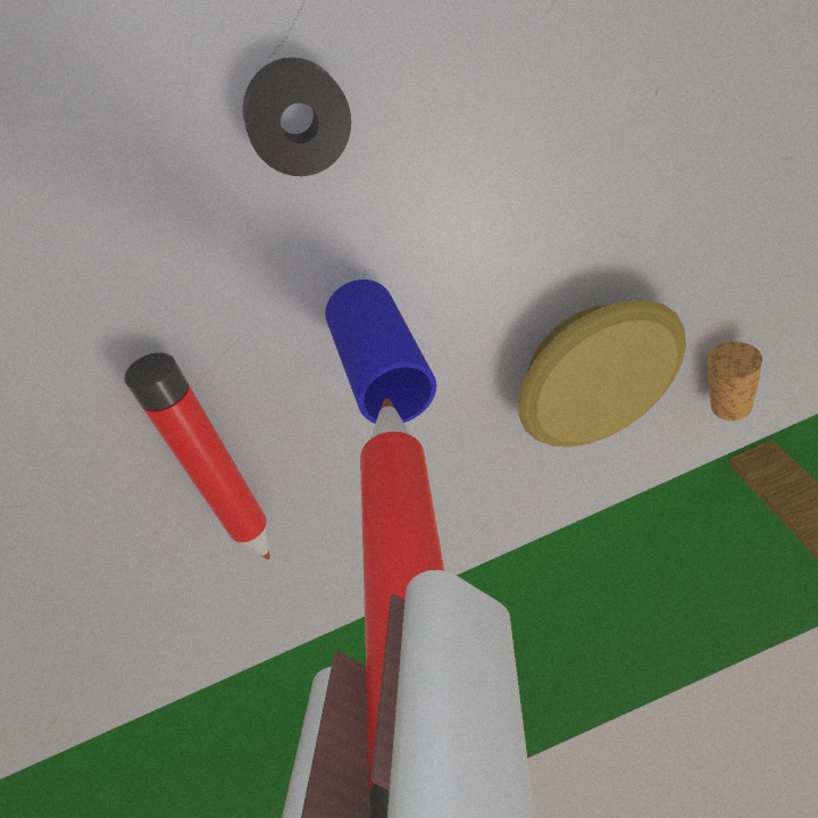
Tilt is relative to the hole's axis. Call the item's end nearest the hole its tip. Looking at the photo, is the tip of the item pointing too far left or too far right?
It's pointing too far right.
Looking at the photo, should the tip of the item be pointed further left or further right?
It should be pointed further left.
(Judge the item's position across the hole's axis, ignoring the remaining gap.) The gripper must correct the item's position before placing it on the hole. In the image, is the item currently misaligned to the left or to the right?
To the left
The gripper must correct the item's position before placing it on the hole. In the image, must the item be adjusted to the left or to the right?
To the right
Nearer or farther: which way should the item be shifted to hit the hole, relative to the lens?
Farther
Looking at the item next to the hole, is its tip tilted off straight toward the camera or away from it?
Its tip is tilted off away from the camera.
